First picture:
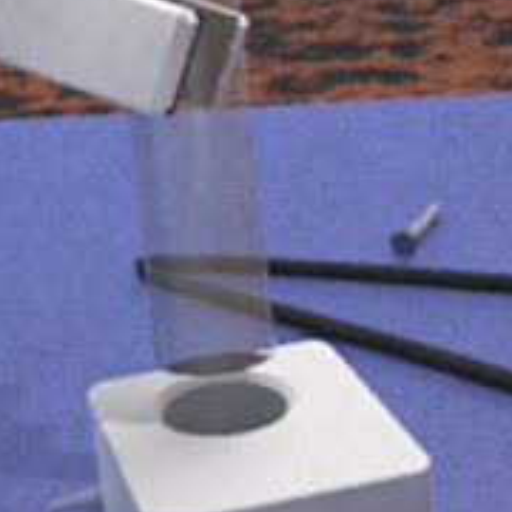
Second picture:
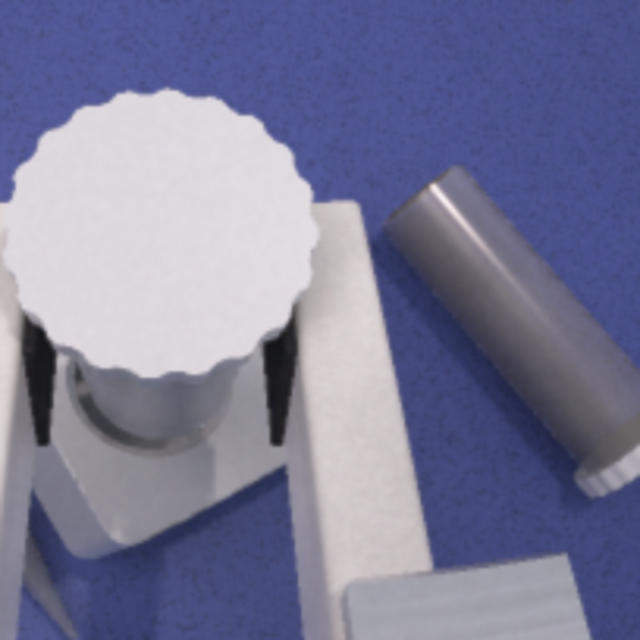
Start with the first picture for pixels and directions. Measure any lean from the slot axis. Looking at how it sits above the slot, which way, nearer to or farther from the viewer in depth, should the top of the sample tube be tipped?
Toward the viewer

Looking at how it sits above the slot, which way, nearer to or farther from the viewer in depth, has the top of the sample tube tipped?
Away from the viewer
